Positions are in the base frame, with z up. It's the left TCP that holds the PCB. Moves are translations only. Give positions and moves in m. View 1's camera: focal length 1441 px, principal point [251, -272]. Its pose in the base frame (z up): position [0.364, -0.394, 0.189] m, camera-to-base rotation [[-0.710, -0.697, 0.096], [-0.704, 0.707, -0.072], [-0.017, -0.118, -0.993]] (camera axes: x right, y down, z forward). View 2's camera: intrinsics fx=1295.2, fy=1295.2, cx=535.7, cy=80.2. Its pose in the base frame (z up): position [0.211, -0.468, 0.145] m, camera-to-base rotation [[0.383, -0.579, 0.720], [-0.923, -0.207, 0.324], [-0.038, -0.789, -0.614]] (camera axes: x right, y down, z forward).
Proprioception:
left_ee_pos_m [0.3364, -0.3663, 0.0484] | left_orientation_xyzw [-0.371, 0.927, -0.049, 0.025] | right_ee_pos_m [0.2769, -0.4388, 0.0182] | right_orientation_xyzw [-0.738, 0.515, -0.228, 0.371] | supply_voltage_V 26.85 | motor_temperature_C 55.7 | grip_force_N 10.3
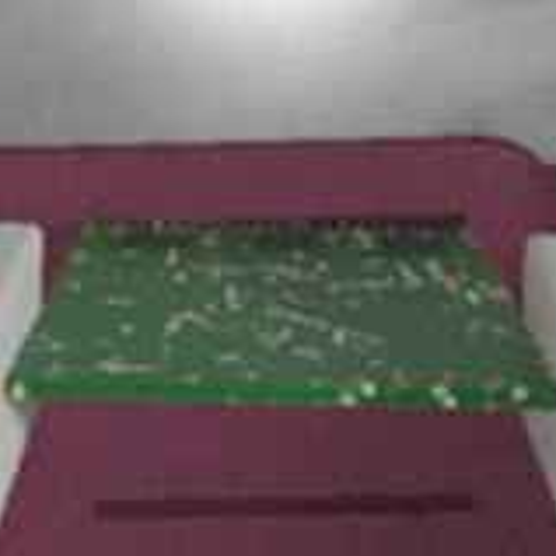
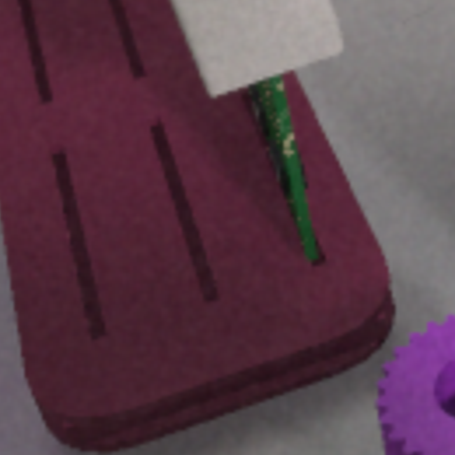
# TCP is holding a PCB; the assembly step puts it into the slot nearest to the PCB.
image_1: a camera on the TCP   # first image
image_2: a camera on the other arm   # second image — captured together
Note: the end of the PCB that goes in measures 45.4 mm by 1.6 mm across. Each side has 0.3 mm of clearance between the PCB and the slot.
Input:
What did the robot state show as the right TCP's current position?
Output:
[0.2769, -0.4388, 0.0182]

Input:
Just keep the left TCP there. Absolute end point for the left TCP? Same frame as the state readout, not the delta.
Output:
[0.3364, -0.3663, 0.0484]

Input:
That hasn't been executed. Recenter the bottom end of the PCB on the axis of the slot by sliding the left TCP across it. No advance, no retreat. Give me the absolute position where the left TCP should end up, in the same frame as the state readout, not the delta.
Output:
[0.3363, -0.3662, 0.0484]
